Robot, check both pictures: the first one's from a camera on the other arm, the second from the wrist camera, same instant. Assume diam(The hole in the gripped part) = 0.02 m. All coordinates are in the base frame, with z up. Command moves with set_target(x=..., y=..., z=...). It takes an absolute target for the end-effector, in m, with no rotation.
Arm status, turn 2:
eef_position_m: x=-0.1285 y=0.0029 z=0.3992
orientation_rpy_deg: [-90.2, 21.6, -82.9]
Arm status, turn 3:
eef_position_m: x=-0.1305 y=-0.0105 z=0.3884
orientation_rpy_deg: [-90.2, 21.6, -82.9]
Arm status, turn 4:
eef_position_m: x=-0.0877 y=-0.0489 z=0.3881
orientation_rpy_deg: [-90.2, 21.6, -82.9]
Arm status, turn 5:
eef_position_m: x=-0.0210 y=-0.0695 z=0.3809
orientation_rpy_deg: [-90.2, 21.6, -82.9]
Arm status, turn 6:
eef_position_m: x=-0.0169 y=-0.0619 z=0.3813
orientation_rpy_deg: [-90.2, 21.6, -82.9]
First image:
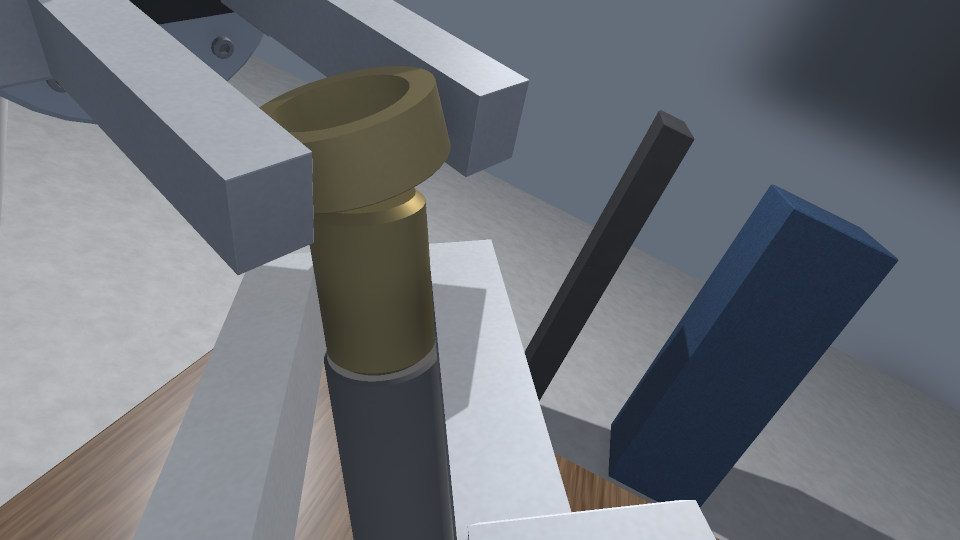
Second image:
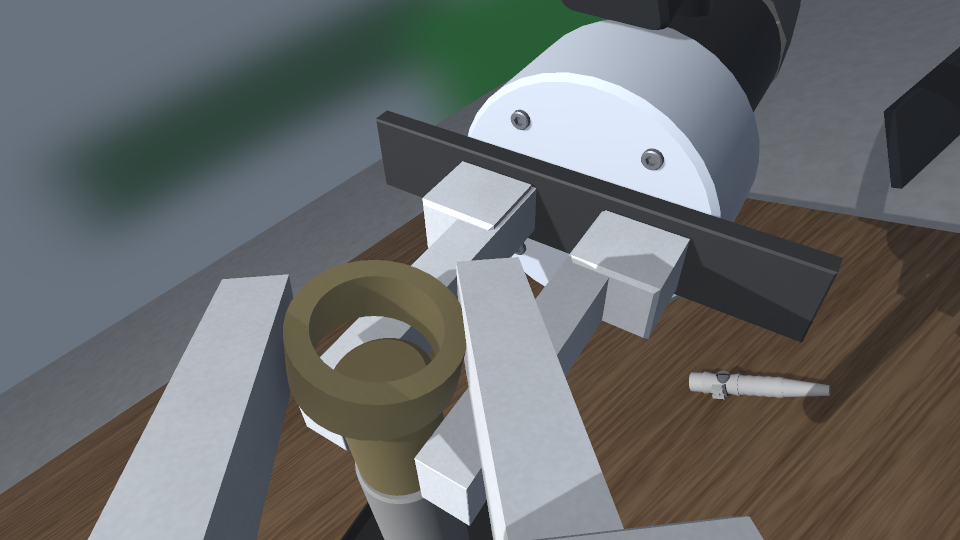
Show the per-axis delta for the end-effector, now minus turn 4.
x=0.0708 y=-0.0130 z=-0.0068

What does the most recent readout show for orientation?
[-90.2, 21.6, -82.9]
